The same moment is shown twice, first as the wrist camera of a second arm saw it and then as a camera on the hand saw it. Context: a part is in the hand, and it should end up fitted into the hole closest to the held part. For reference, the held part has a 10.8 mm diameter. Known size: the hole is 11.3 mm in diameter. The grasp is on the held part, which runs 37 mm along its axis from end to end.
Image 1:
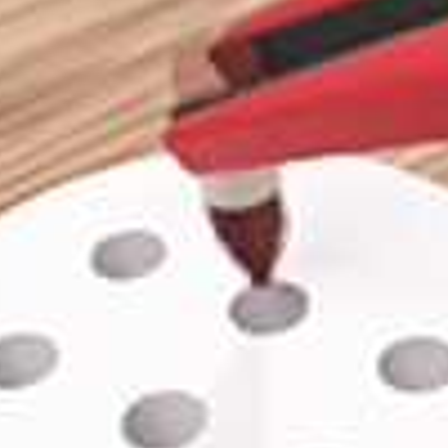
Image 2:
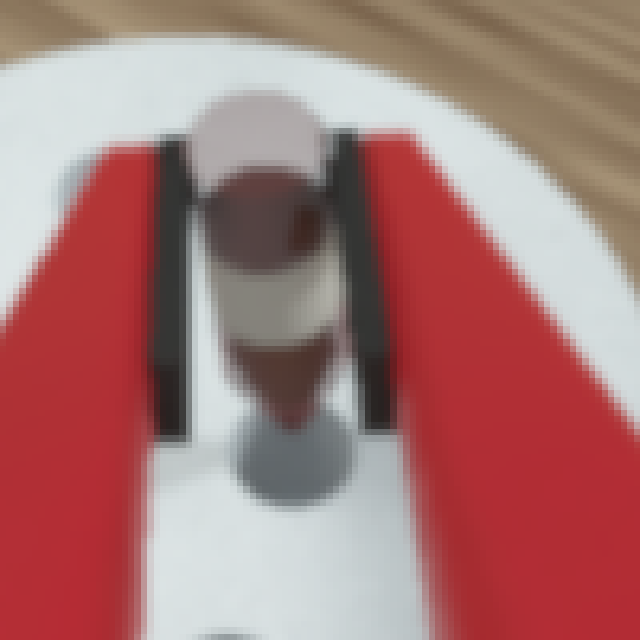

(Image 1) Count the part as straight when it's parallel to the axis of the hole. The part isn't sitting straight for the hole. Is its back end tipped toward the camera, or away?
Toward

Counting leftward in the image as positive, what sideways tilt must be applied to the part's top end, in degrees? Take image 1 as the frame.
-3°

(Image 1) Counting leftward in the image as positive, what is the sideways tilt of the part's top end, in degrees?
3°

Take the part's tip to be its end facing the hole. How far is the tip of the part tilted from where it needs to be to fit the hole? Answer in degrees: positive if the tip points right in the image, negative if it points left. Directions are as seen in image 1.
+3°
